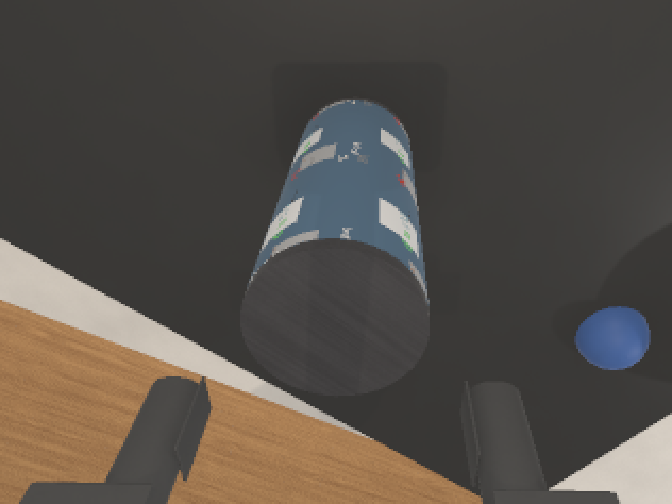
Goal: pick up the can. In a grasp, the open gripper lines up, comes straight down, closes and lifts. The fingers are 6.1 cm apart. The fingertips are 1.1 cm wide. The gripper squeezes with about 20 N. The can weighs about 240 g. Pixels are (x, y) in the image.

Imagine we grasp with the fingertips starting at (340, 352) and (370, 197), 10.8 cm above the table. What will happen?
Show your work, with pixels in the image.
Way in: clear.
The fingers overlap it by 2.6 cm from their tips.
Width at the pads: 5.2 cm
Once gripped, the pads press on it head-on.
Weight: about 240 g
Center of mass: (348, 216), 0.4 cm horizontally from the middle of where it's gripped
The pads can hold that.
Answer: It's held firmly, and lifts cleanly.
